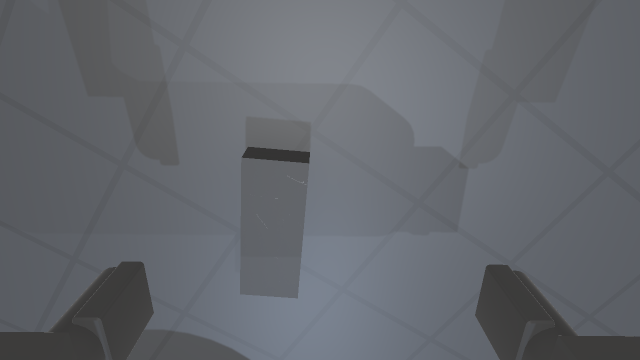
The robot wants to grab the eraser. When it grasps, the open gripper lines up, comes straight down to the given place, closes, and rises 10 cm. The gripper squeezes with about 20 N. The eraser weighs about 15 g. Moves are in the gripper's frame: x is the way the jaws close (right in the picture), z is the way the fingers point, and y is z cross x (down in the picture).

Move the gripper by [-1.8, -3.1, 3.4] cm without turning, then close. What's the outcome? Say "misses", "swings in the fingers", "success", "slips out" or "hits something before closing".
success

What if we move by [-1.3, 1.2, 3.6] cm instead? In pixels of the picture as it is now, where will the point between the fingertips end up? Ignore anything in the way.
[285, 256]

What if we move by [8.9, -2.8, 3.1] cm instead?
[554, 175]

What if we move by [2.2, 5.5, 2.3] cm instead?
[364, 358]

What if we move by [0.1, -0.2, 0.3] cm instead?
[318, 278]

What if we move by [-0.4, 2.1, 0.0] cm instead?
[304, 340]
